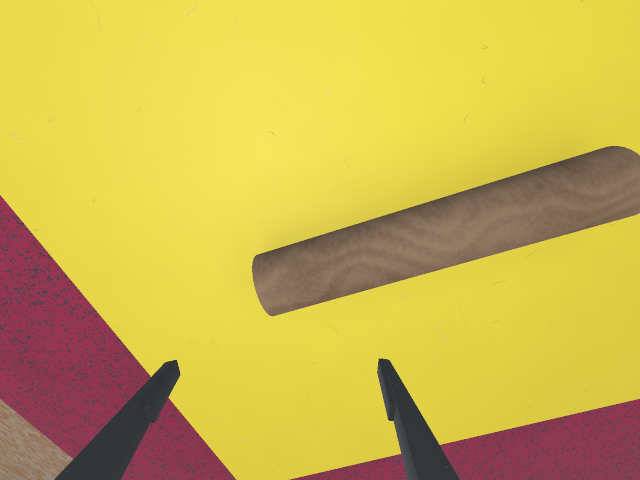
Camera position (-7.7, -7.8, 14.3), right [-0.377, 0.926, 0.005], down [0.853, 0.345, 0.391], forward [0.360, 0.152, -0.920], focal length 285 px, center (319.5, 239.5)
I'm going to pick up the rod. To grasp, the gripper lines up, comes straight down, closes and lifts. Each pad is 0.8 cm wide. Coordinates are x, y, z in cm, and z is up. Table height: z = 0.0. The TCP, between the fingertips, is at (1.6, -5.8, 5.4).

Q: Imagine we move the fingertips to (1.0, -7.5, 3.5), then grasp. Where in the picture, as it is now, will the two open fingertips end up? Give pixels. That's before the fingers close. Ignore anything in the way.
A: (164, 312) and (342, 310)

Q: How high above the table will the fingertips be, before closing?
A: 3.5 cm

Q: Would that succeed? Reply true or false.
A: false
